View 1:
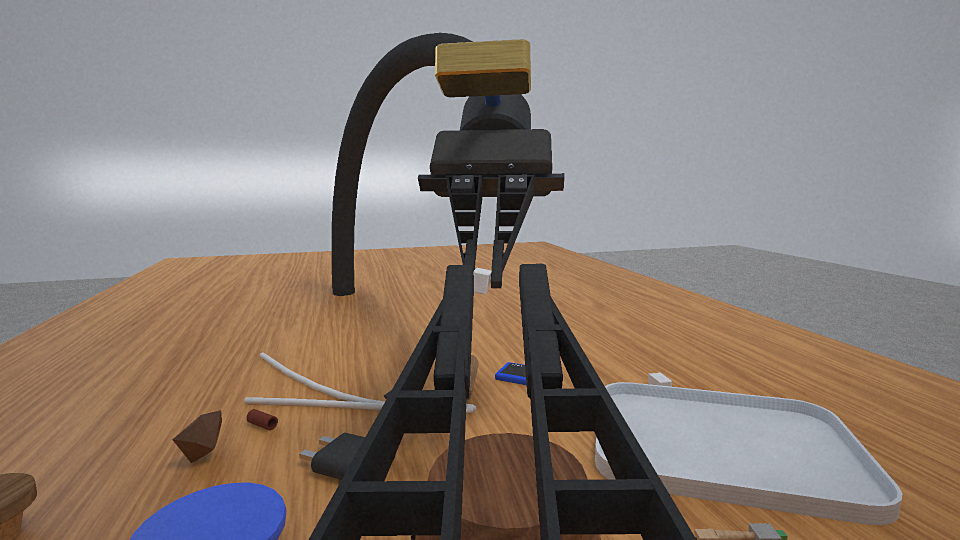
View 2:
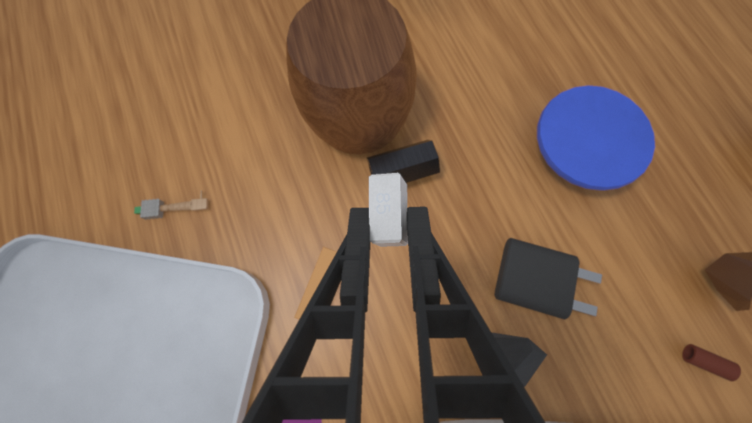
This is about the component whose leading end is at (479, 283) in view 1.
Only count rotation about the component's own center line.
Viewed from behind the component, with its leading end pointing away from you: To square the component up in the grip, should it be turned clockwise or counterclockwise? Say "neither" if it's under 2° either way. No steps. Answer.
clockwise
